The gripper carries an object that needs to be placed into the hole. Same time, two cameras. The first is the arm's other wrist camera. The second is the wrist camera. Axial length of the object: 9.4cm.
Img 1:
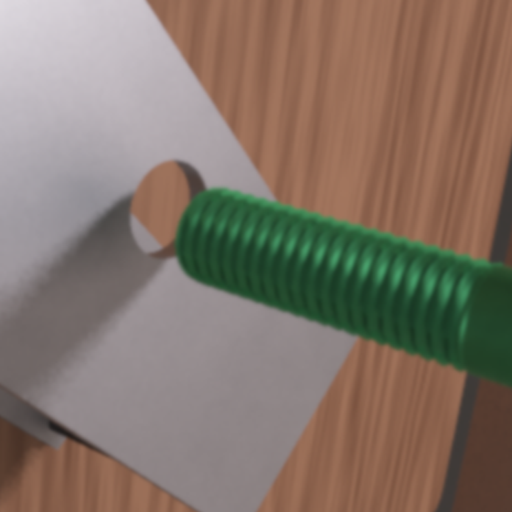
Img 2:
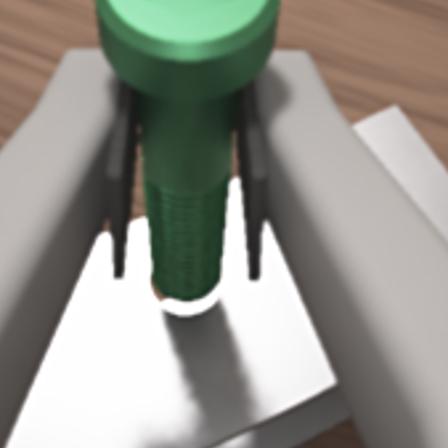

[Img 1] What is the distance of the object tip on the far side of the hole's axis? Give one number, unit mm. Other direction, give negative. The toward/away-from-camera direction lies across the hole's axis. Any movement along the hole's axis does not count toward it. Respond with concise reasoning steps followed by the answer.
Img 1: tip at (209, 234), hole at (171, 210)
Img 2: tip at (186, 271), hole at (185, 279)
Let g be the gap along the axis, d the offset away from img 1's camera, and s the offset downward in img 1
s ≈ 2.0 mm
In img 1 it looks 6.5 mm out along the axis: 0.72 g + 0.7 d - 0.01 s = 6.5
In img 2 it looks 0.3 mm across the axis (right is positive): 0.61 d + 0.79 s = 0.3
Solving: g = 11.1 mm, d = -2.1 mm
Final answer: -2.1

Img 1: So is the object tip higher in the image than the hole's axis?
No

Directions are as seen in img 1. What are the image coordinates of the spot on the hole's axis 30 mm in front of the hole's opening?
(316, 253)

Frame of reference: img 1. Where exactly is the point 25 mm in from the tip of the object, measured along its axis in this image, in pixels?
(338, 274)

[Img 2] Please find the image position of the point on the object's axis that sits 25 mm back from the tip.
(186, 220)

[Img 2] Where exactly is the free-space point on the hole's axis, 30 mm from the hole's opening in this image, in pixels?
(185, 221)

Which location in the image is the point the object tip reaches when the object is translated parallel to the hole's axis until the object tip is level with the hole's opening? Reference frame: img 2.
(186, 291)

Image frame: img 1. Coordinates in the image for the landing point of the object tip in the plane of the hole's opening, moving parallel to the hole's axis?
(158, 219)
